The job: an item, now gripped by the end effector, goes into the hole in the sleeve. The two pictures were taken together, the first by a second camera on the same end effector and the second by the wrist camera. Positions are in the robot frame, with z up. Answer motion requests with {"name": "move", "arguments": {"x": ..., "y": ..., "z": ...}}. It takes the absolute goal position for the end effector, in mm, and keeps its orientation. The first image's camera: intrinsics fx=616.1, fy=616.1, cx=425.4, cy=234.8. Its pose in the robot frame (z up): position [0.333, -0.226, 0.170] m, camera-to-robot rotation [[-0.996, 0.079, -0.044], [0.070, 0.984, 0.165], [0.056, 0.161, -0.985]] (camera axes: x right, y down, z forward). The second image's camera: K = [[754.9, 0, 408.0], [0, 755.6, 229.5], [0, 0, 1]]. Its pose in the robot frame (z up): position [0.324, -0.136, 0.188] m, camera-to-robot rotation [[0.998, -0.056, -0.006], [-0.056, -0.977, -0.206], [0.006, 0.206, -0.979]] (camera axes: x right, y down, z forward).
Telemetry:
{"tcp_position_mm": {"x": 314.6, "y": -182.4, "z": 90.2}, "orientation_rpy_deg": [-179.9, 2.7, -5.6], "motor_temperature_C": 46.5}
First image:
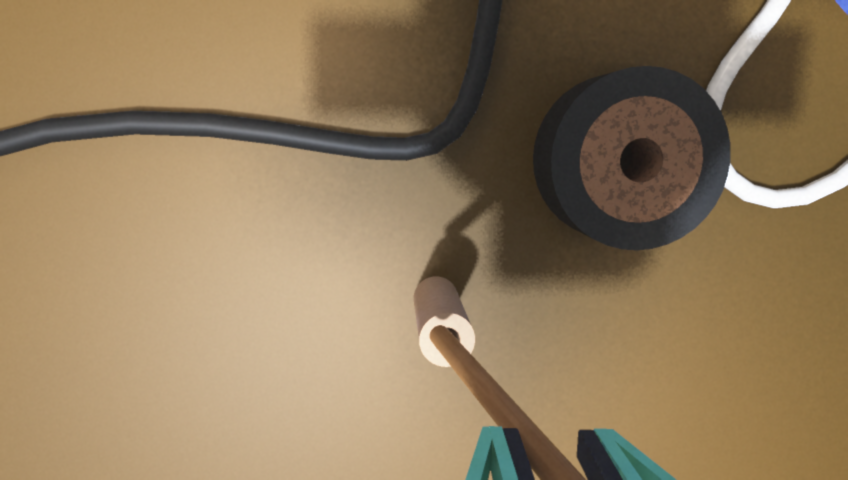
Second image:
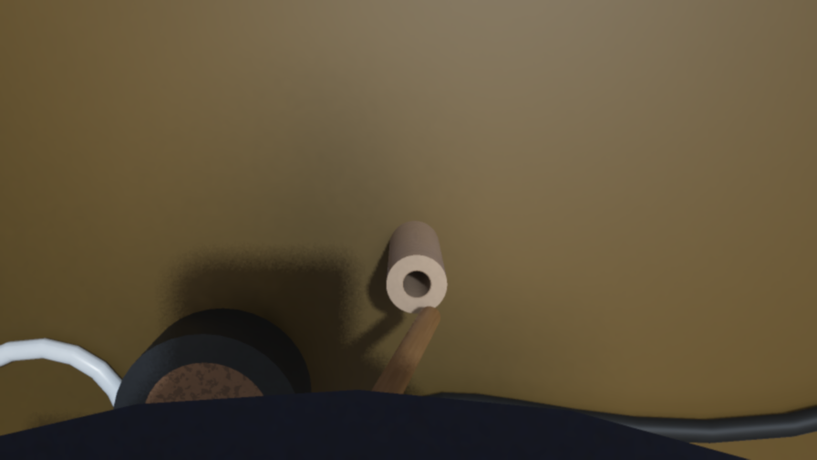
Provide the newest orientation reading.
[-179.9, 2.7, -5.6]
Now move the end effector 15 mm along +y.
{"name": "move", "arguments": {"x": 314.6, "y": -167.4, "z": 90.2}}
